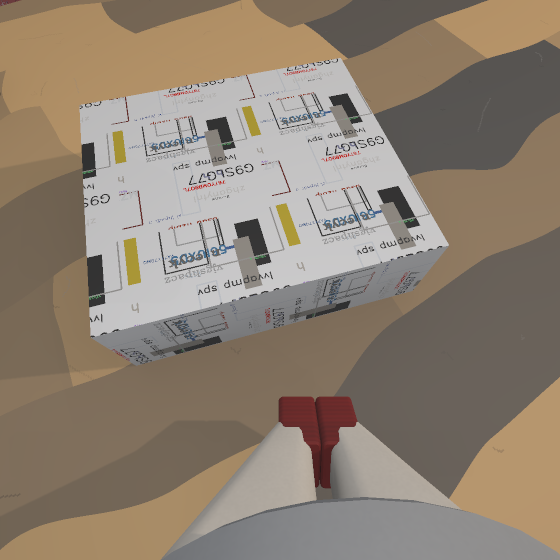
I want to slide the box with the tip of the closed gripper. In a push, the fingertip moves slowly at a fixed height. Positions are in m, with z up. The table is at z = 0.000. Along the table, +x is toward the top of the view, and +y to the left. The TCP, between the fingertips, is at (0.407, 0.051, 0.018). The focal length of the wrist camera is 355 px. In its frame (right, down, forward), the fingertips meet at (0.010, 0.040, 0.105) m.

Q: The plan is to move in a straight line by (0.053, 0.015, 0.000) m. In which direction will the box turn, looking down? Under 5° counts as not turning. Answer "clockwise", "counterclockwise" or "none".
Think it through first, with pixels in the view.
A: The push goes from (314, 416) to (265, 261).
In the view, it goes mostly up.
The center of mass is at (247, 198).
The push's line passes through the center of mass.
Pushing up, through the center of mass, slides it with almost no turn.
Answer: none
